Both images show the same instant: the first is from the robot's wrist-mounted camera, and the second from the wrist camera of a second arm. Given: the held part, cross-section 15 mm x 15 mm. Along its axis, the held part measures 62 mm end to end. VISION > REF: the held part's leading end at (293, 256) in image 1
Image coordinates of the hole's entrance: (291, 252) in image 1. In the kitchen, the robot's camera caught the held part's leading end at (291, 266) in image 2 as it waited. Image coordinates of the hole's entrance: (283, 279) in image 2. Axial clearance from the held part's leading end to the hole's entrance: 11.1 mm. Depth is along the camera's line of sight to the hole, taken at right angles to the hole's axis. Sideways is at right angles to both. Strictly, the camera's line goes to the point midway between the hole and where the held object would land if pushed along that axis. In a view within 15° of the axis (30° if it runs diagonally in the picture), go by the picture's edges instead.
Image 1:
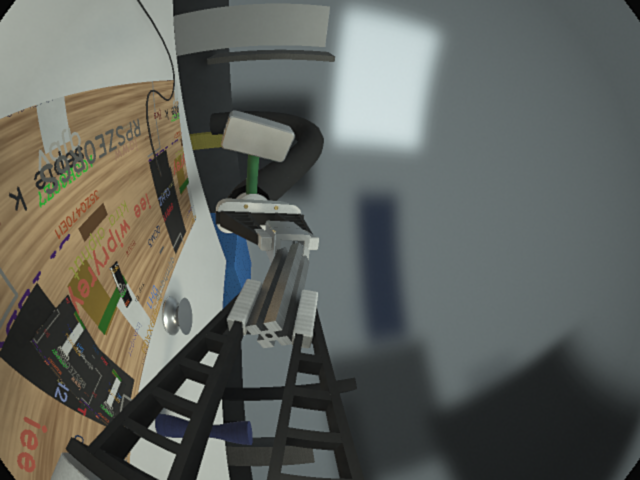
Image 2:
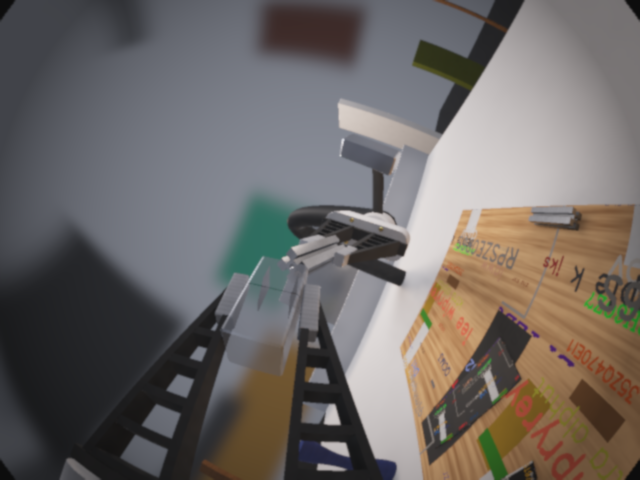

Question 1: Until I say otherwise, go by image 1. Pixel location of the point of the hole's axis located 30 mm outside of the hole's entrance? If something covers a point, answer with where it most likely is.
(304, 268)
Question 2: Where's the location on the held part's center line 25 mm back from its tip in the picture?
(285, 281)
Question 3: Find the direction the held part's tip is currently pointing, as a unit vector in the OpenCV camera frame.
[0.08, -0.48, 0.88]
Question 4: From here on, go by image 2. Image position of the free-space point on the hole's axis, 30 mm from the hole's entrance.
(296, 249)
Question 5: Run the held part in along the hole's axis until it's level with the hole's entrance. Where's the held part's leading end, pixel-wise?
(286, 278)
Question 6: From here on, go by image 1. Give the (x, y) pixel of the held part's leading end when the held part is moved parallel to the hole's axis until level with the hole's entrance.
(289, 250)
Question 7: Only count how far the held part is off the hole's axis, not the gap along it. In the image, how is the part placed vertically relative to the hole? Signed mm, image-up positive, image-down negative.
+1.2 mm
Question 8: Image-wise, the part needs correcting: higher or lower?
Lower
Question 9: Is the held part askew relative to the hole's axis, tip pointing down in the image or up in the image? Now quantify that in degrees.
13.2 deg up
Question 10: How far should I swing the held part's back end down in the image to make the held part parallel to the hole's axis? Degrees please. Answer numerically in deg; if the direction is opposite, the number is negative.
-13.2
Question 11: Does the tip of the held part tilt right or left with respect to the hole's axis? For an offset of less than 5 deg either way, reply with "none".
right
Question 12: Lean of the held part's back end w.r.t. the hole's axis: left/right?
left
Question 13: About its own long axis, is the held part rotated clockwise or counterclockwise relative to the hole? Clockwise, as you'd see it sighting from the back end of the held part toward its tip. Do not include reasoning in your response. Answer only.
counterclockwise
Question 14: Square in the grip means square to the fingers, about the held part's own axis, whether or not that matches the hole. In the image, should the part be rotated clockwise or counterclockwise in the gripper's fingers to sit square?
clockwise
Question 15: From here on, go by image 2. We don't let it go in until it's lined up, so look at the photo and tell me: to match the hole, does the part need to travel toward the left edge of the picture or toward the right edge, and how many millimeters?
Toward the left edge, 1.2 mm
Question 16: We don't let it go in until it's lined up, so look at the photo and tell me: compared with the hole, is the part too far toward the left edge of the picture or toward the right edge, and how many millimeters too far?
Toward the right edge, 1.2 mm
